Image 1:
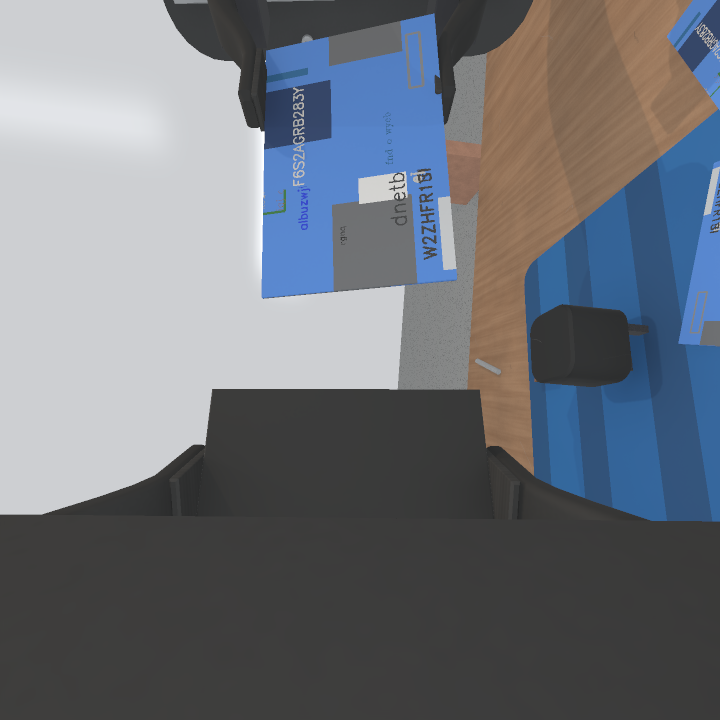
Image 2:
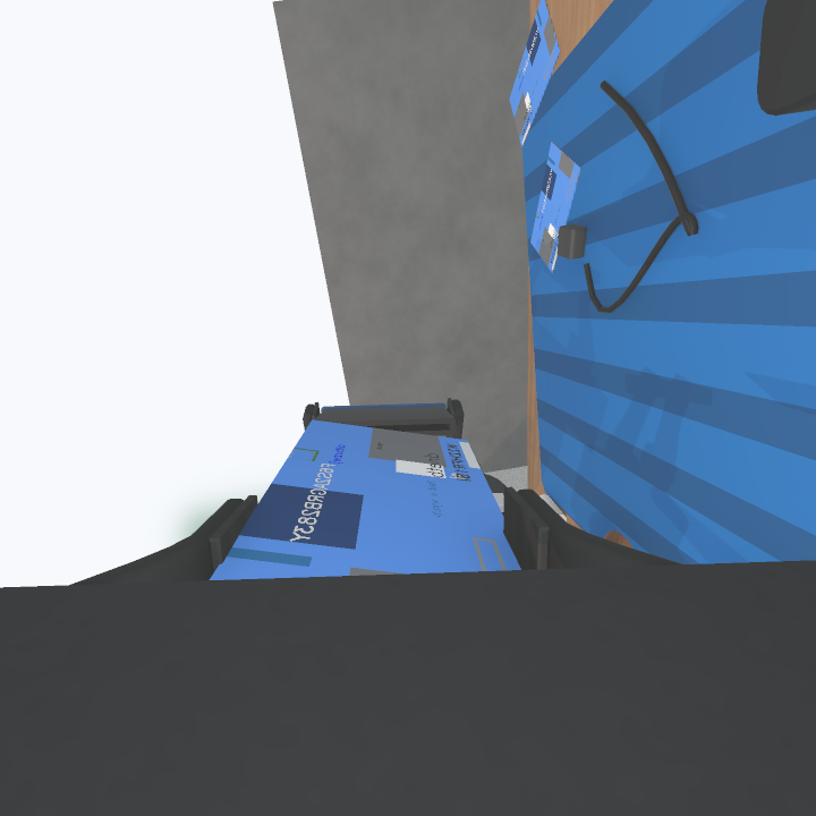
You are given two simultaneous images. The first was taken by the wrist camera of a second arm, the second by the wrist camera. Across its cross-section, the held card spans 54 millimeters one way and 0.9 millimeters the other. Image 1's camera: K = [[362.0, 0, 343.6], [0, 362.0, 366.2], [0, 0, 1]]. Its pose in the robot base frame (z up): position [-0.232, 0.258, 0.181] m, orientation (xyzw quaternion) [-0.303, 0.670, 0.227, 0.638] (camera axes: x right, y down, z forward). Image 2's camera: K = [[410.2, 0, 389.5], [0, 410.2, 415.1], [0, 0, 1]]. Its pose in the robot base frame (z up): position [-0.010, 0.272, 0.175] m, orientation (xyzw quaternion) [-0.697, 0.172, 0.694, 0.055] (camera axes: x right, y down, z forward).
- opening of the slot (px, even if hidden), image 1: [345, 393]
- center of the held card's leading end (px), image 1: [354, 289]
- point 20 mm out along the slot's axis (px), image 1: [345, 315]
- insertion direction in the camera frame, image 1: [-0.01, 0.95, -0.31]
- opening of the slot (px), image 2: [383, 428]
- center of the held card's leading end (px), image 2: [389, 431]
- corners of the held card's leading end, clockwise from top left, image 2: [316, 420], [463, 439], [462, 441], [315, 422]
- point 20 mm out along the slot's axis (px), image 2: [383, 439]
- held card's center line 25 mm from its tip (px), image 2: [388, 459]
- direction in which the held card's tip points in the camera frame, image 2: [0.01, -0.29, 0.96]
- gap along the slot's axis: 30.4 mm
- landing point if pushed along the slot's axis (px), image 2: [388, 416]
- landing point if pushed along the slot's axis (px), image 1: [355, 398]

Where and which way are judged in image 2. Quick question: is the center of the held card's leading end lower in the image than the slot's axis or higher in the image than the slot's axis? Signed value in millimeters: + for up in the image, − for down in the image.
5.3

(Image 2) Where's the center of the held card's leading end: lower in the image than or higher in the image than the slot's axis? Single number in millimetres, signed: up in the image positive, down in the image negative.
5.3

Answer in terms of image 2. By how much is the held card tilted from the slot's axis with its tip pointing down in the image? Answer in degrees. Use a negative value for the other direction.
-7.6

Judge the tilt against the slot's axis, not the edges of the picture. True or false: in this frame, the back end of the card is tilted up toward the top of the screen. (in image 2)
False

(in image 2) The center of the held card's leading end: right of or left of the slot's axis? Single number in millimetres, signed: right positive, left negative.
2.2

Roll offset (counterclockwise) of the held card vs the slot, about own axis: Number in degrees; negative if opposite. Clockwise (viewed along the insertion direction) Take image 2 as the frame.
-9.3

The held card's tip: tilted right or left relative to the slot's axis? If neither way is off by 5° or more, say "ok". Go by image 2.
ok

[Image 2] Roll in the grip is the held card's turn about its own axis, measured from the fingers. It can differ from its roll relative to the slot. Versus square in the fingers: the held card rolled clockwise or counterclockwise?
clockwise

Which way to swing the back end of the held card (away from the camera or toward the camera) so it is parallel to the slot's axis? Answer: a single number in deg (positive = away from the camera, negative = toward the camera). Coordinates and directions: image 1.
7.6

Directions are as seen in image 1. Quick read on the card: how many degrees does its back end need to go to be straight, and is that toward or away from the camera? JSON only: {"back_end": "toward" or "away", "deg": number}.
{"back_end": "away", "deg": 7.6}

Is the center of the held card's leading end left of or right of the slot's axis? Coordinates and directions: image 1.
right

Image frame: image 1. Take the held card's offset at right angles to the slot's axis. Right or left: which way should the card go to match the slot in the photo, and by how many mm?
Left, 2.4 mm
